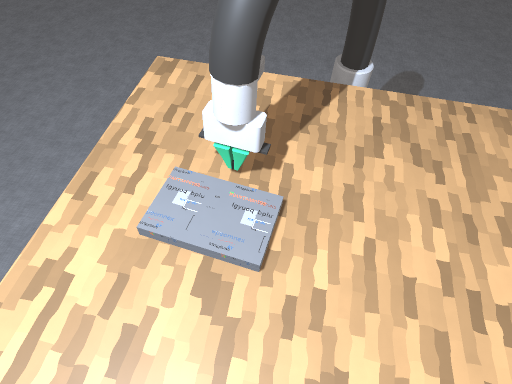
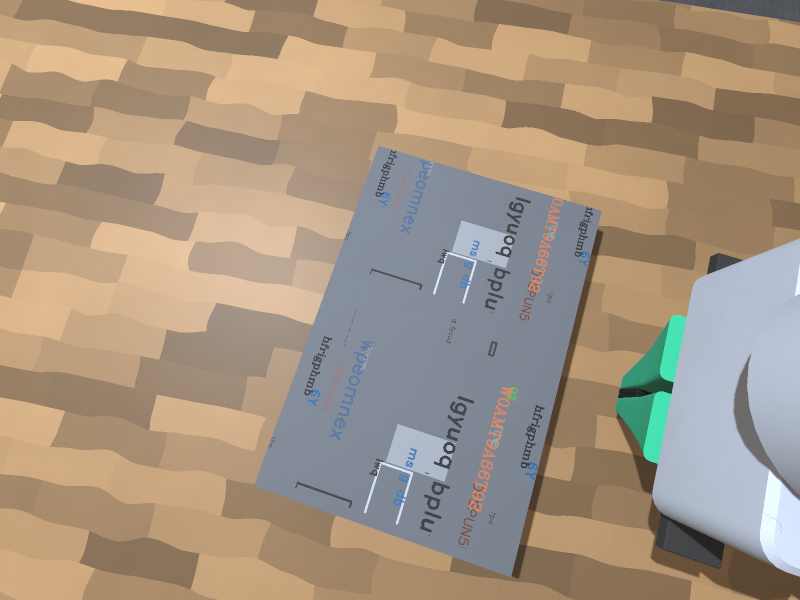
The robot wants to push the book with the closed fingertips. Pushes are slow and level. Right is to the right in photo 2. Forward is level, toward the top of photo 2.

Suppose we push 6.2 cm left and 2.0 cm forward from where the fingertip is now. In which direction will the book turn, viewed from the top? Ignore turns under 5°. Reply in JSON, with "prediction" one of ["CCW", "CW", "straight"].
{"prediction": "straight"}
